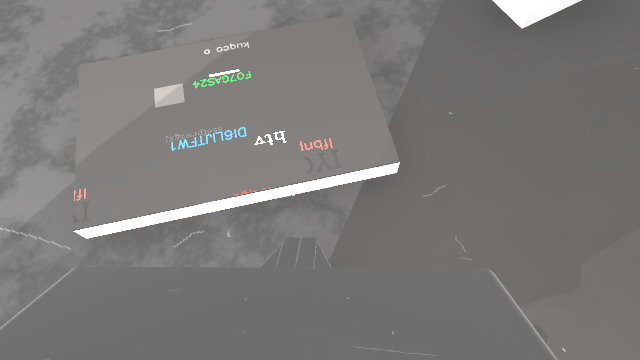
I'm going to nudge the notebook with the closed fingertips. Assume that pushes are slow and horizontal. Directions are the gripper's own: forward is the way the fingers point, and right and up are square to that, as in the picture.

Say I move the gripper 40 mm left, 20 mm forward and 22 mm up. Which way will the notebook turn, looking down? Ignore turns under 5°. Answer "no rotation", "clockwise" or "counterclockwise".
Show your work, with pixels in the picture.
The push goes from (300, 249) to (205, 178).
In the picture, it goes mostly left.
The center of mass is at (230, 116).
The push's line passes below the center of mass.
Pushing left, below the center of mass, turns it clockwise.
Answer: clockwise
